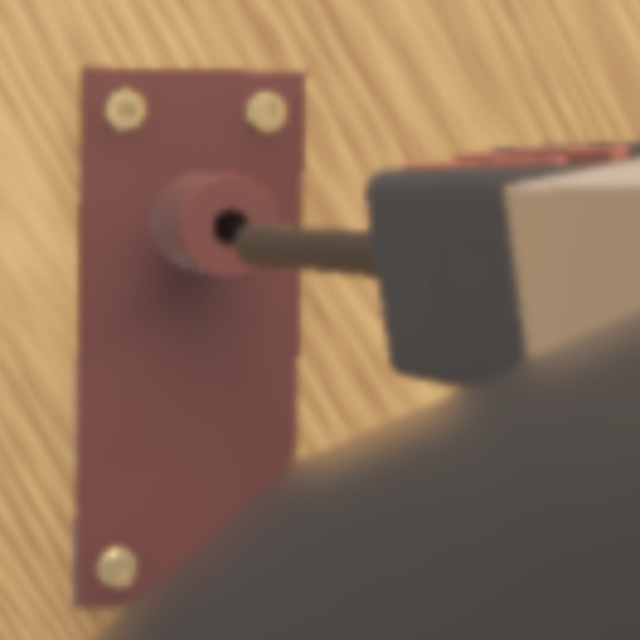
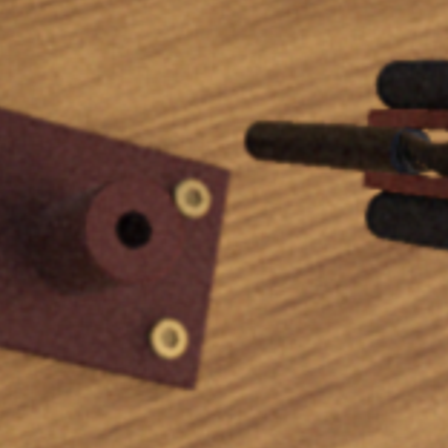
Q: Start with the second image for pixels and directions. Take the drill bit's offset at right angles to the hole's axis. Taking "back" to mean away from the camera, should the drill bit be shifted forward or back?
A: forward
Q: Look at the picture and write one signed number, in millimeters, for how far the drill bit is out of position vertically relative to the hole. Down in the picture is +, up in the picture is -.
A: -4.5 mm
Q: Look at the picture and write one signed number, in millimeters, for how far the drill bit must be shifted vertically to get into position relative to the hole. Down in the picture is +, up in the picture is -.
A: +4.5 mm
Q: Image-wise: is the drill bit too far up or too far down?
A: Too far up
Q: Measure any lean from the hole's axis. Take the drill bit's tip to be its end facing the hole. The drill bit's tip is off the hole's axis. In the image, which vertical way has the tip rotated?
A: Up
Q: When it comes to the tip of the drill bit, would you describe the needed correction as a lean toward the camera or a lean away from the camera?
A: Toward
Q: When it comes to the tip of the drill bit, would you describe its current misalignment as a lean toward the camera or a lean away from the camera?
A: Away
